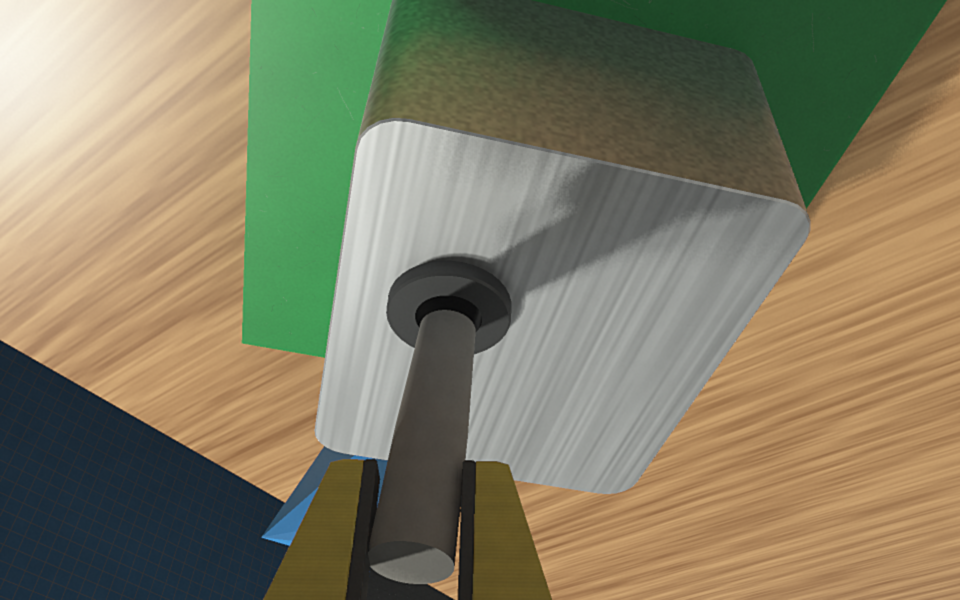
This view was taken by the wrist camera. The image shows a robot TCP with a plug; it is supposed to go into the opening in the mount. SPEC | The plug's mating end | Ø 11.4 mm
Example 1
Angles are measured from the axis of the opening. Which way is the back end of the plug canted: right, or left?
It's canted left.
